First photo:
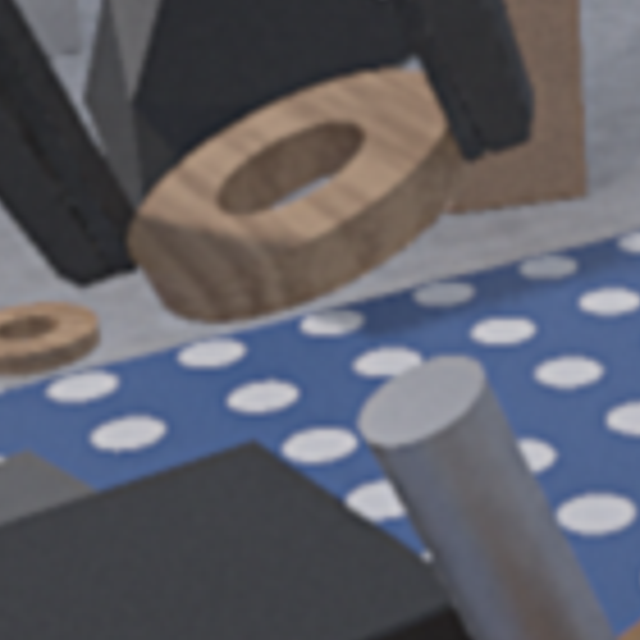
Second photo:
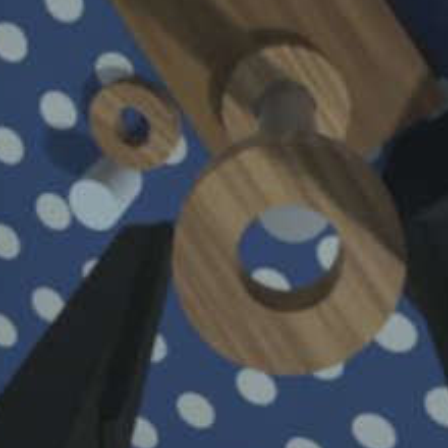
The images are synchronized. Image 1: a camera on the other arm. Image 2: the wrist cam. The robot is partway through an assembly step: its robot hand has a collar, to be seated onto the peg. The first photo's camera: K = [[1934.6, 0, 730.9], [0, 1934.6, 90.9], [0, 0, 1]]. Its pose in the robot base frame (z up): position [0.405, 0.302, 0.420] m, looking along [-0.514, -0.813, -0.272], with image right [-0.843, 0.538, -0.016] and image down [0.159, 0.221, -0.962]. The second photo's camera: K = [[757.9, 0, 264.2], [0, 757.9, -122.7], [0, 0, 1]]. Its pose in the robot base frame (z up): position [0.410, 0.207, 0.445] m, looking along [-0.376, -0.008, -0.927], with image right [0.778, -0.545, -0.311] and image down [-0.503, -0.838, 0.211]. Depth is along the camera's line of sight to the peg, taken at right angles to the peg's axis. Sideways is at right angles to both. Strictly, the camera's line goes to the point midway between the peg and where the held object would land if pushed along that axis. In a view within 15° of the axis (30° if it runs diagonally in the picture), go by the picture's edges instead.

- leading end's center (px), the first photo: (318, 216)
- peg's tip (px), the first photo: (421, 399)
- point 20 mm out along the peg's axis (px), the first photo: (318, 203)
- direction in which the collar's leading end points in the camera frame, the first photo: [0.34, 0.83, 0.44]
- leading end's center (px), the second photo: (287, 238)
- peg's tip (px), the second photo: (294, 204)
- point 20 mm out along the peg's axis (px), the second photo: (301, 278)
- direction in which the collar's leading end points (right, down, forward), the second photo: [-0.02, -0.01, 1.00]
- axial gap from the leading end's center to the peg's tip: 21.7 mm
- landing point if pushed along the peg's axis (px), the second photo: (283, 165)
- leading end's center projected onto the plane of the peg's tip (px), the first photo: (432, 435)
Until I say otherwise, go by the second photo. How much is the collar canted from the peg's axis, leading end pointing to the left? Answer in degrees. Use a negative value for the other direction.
1
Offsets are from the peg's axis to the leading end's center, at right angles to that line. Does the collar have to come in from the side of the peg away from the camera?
No
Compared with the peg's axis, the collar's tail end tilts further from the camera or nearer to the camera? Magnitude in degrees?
0°
